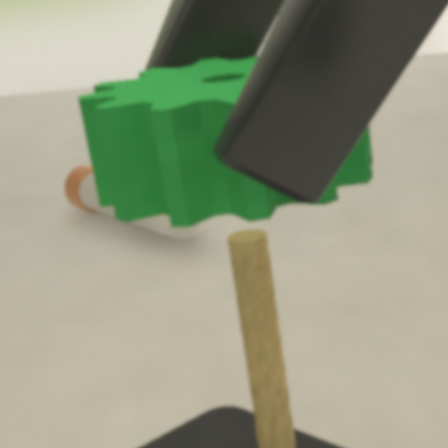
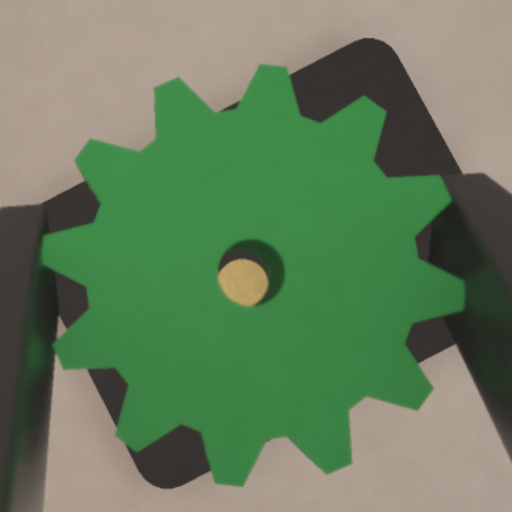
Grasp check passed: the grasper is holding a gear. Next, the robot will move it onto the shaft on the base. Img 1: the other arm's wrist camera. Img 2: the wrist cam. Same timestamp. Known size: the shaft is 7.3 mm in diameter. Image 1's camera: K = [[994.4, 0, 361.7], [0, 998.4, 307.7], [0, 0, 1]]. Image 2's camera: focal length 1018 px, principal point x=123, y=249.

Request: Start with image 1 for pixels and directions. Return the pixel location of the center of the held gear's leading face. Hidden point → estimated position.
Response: x=238, y=182
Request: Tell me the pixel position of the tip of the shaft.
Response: x=247, y=235
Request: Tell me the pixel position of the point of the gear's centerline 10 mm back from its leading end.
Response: x=230, y=126
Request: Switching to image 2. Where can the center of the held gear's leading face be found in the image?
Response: x=239, y=279
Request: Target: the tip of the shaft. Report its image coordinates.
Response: x=242, y=284
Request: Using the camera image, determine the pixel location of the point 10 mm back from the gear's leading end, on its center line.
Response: x=245, y=275
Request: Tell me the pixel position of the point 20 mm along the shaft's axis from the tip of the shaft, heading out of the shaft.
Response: x=255, y=278
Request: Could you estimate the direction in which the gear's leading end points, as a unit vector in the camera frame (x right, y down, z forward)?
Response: [0.04, 0.07, 1.00]
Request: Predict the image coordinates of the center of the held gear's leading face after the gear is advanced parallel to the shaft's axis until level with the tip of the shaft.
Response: x=233, y=282
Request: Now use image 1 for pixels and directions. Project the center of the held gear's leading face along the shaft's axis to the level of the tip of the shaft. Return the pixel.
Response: x=246, y=237
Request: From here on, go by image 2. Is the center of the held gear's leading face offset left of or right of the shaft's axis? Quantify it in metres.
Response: 0.0012 m left
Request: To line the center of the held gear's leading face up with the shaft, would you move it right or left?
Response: Right
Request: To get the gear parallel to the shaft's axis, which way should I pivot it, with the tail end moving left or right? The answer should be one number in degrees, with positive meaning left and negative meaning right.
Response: 0
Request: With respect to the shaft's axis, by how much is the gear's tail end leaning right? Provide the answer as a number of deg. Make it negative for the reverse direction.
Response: 0
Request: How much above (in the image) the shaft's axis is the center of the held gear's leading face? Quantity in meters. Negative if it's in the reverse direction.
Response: 0.0004
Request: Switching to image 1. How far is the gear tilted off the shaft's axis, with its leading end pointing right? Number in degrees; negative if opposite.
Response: 0
